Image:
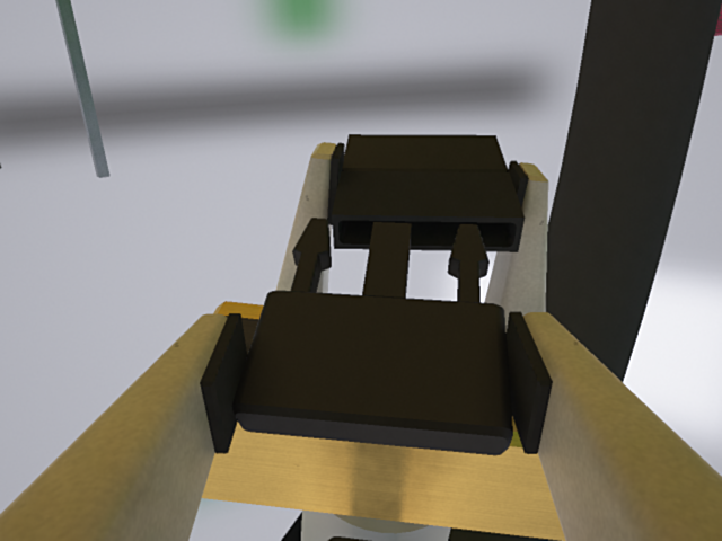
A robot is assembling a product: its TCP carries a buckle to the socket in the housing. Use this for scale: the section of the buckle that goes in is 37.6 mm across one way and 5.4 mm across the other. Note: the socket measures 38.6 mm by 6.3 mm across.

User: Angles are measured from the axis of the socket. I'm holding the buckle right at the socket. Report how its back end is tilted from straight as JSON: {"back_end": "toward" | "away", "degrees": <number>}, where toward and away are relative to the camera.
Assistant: {"back_end": "away", "degrees": 10.4}

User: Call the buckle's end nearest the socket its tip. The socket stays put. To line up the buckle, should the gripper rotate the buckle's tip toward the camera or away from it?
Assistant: Rotate the tip 10.4° away from the camera.

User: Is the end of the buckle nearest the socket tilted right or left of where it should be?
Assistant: right

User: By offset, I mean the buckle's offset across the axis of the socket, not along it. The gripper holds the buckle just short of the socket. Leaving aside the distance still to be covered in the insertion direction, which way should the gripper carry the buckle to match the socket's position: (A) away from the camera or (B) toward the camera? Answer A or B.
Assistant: A

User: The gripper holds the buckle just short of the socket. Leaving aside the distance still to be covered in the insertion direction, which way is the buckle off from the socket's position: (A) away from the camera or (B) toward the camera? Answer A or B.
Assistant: B

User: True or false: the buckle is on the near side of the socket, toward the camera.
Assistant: True

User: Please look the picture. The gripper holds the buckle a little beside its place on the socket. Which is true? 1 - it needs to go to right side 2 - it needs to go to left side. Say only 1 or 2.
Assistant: 1

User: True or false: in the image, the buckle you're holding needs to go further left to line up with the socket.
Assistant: False

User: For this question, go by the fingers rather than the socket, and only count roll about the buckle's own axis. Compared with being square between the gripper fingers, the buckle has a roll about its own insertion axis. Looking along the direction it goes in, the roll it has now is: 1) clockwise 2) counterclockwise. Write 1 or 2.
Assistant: 2

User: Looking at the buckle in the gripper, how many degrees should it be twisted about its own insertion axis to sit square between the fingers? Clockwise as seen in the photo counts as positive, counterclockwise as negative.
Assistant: 1.9°
